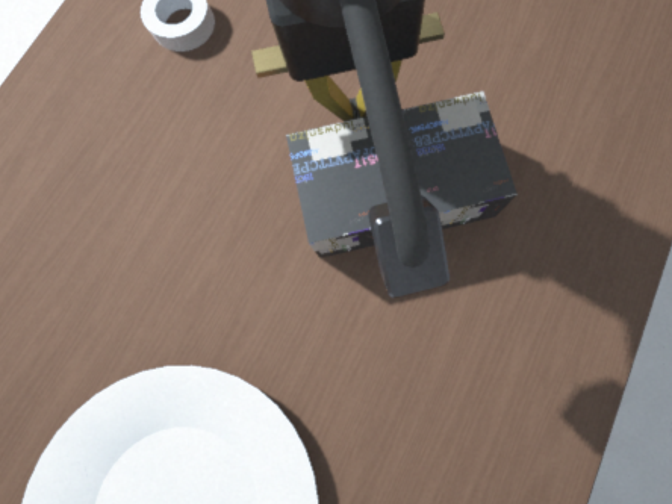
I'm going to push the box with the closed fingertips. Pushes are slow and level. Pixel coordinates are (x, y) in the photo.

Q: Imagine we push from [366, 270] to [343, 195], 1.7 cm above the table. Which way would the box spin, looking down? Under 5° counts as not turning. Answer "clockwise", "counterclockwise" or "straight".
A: clockwise
